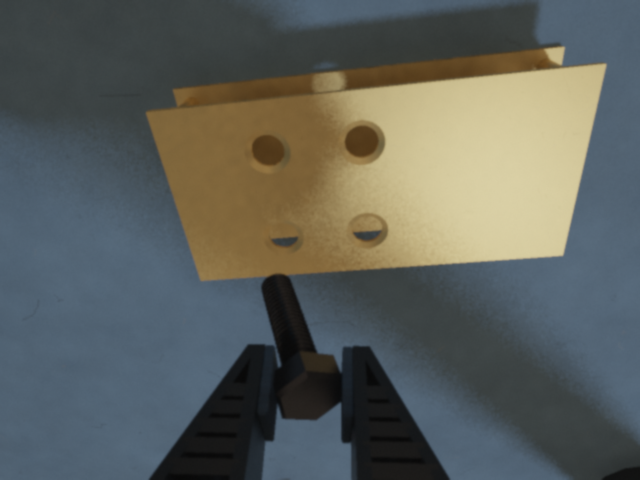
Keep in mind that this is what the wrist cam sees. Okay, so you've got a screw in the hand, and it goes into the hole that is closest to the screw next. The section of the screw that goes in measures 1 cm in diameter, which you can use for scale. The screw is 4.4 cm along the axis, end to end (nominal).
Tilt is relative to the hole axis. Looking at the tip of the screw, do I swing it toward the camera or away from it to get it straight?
Toward

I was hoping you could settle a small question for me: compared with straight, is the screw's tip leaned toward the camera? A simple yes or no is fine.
No

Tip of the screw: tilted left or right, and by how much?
Left by 17°

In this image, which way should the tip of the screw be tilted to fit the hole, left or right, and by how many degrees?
Right, 17 degrees

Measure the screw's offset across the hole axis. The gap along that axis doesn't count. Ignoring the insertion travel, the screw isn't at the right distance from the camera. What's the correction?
Bring it closer to the camera.
